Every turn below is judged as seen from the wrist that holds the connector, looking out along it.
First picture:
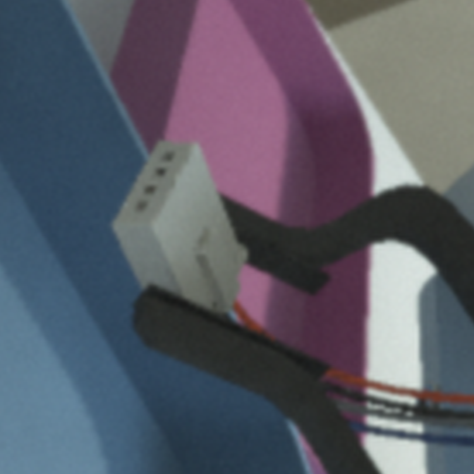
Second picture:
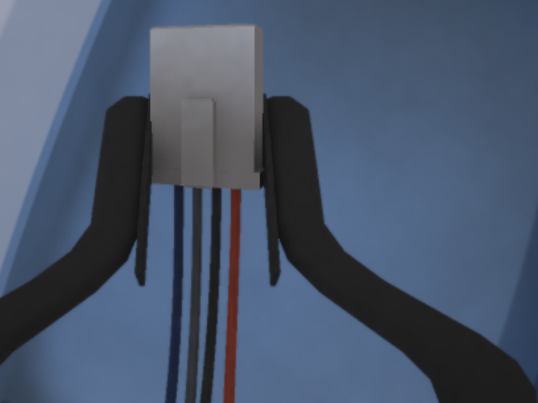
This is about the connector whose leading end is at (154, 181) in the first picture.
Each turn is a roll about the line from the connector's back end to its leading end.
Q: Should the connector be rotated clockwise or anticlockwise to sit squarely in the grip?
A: Clockwise
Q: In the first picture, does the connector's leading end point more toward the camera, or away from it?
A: Toward
